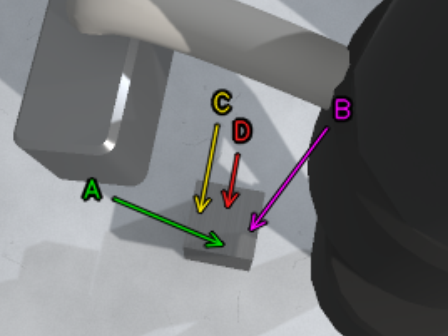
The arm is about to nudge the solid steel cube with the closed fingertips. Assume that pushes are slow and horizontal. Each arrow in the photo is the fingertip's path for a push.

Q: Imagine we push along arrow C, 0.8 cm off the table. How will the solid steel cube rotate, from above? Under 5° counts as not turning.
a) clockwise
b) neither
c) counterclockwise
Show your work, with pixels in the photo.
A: The push goes from [217, 125] to [200, 211].
In the photo, it goes mostly down.
The center of mass is at [223, 226].
The push's line passes left of the center of mass.
Pushing down, left of the center of mass, turns it counterclockwise.
Answer: c
